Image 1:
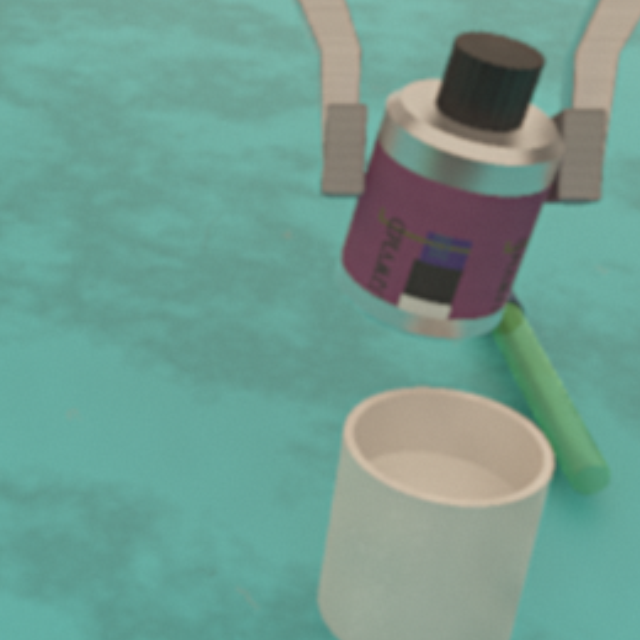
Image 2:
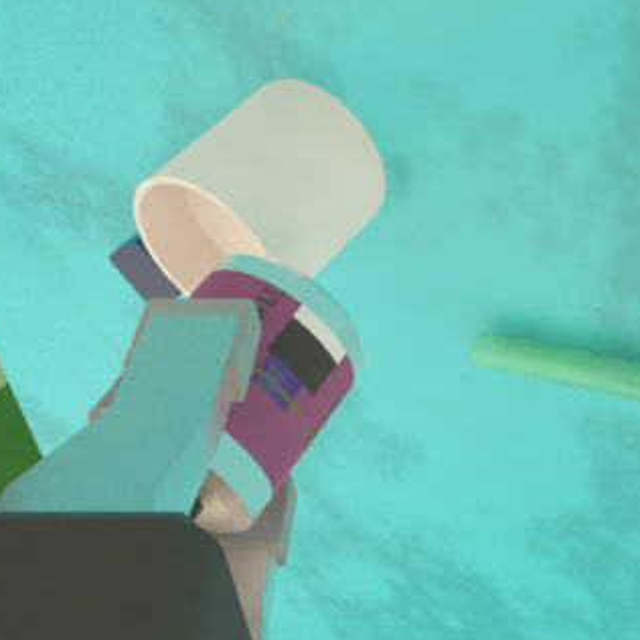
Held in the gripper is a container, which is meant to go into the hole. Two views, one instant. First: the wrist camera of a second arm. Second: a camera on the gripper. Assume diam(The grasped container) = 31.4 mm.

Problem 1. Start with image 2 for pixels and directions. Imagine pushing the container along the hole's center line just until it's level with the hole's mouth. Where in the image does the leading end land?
(330, 278)
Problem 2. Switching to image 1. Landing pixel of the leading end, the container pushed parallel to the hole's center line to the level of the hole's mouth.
(406, 348)
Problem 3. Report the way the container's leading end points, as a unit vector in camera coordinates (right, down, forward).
[-0.14, 0.82, 0.55]
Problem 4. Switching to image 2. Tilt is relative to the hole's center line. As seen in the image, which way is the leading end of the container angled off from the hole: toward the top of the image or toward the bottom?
top
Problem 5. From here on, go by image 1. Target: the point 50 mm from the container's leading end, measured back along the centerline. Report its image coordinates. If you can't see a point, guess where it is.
(498, 55)
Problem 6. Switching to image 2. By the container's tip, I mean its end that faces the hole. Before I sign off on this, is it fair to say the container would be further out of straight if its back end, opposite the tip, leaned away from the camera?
Yes
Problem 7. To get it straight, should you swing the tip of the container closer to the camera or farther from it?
farther
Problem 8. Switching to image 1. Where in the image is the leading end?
(414, 301)
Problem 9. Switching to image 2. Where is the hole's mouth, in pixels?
(206, 255)
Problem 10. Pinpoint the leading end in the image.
(296, 313)
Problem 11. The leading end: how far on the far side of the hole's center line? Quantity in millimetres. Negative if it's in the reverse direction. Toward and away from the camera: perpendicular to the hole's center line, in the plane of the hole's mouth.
-25
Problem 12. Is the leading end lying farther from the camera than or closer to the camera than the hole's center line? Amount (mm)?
Closer, 25 mm
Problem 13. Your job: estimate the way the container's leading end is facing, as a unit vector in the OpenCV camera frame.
[0.47, -0.76, 0.46]
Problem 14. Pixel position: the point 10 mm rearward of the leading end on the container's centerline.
(264, 353)
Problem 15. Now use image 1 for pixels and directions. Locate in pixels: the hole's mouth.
(447, 443)
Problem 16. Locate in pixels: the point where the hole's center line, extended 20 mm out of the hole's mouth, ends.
(467, 347)
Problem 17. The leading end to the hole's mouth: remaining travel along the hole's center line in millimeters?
11 mm
